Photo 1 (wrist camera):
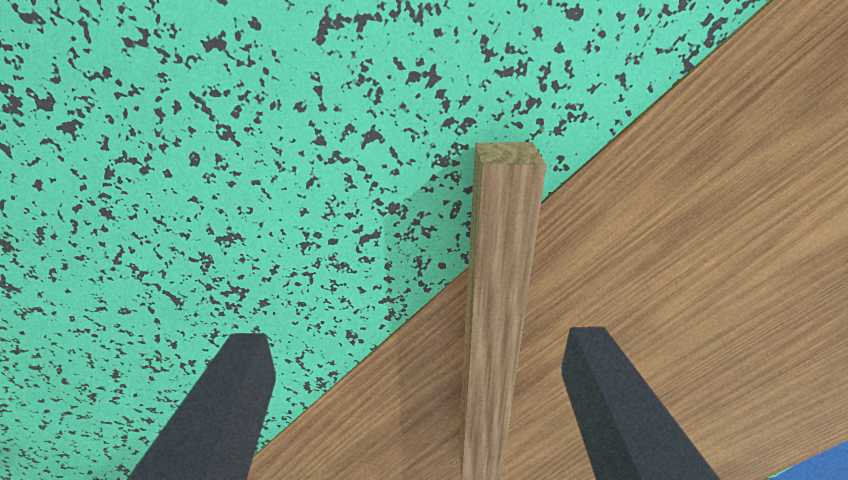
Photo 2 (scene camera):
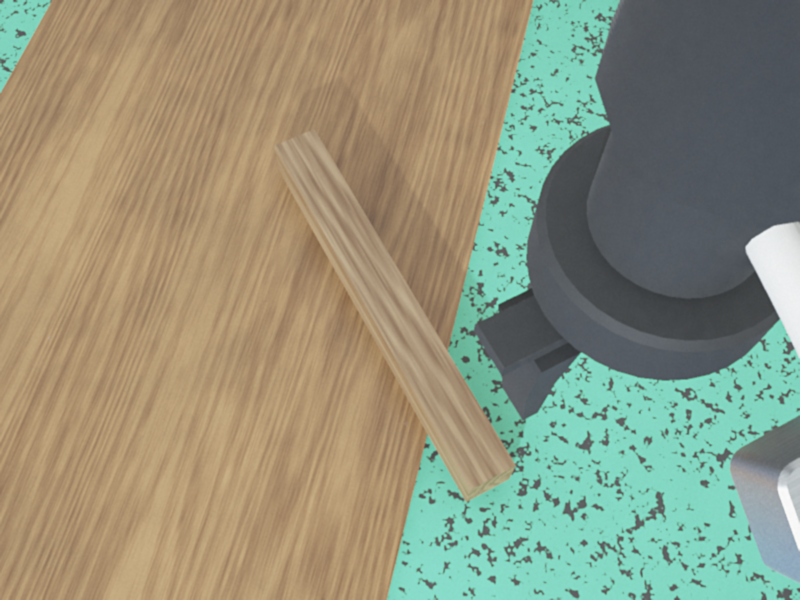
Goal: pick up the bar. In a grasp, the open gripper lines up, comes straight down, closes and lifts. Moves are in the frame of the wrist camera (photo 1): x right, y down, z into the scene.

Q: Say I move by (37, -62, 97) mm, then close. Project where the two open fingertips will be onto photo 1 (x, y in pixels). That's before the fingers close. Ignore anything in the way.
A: (431, 154) and (583, 152)

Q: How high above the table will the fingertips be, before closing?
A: 8 mm

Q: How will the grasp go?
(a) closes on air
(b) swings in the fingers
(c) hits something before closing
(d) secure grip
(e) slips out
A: d

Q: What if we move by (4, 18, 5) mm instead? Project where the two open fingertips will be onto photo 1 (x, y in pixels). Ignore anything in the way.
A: (294, 426) and (574, 420)

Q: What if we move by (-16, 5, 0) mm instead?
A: (201, 376) and (496, 370)
